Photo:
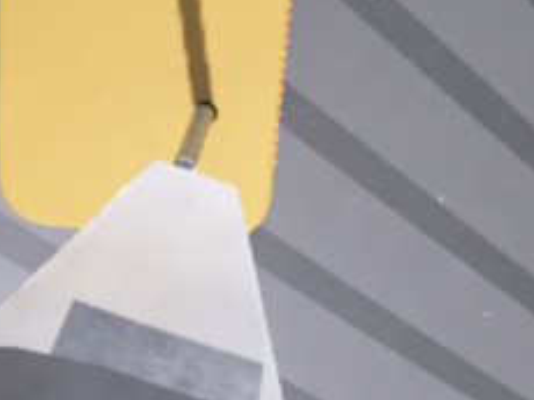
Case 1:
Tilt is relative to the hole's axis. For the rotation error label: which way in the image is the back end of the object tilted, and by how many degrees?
Left, 5°
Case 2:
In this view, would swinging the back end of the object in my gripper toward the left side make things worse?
Yes
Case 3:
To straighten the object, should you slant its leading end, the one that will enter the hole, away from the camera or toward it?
toward
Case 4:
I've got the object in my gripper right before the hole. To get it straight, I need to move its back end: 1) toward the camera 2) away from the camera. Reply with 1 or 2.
2
